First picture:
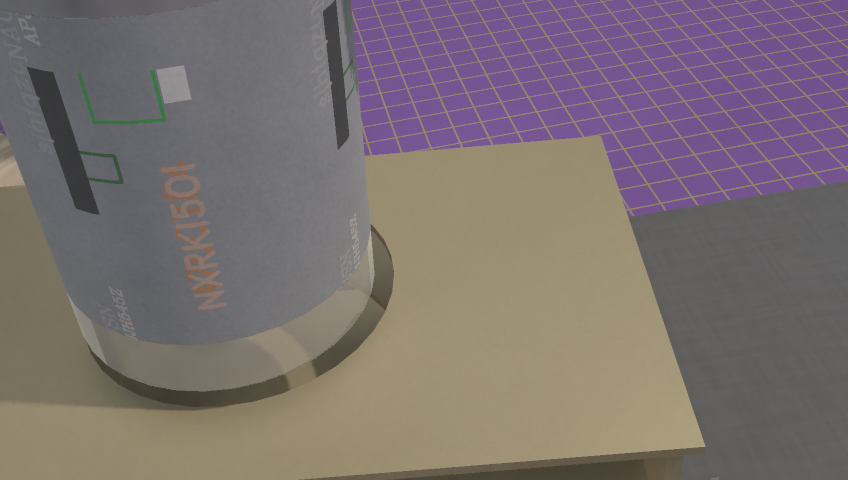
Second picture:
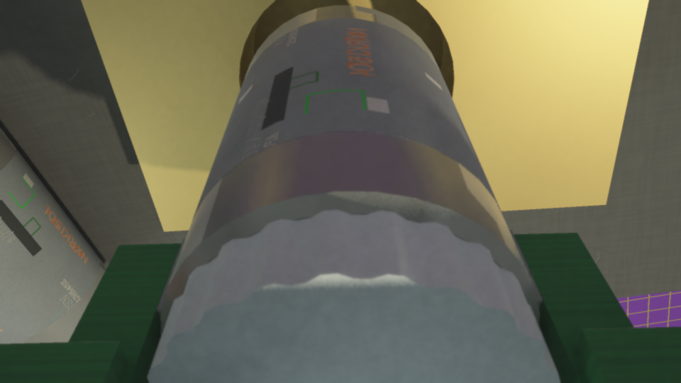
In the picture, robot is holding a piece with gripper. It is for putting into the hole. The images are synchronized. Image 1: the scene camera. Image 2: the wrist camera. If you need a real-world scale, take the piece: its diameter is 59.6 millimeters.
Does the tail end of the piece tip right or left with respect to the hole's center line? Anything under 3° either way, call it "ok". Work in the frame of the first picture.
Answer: ok

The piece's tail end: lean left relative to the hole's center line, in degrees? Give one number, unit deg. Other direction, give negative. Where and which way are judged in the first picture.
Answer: -2

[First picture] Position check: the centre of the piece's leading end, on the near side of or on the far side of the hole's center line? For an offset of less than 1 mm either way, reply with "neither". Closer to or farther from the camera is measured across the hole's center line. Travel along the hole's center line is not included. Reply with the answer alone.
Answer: Near side

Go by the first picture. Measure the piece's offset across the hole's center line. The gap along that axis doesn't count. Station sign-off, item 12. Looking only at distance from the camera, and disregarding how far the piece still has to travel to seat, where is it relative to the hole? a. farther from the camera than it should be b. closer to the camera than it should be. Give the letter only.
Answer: b

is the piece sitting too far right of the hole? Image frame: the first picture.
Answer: no
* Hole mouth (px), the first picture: (240, 286)
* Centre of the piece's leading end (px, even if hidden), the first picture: (230, 286)
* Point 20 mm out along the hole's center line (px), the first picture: (220, 212)
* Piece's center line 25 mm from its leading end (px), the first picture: (208, 188)
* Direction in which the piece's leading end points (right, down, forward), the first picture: [0.03, 0.76, 0.65]
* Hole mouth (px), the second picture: (346, 88)
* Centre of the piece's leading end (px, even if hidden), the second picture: (343, 104)
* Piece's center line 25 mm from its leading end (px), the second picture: (344, 144)
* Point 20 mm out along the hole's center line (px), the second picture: (344, 117)
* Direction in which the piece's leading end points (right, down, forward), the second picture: [-0.01, -0.55, 0.83]
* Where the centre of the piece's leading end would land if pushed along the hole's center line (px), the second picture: (343, 99)
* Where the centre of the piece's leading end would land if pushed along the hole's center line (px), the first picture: (233, 298)

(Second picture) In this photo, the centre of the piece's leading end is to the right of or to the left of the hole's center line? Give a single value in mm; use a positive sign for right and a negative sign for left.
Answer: -0.5
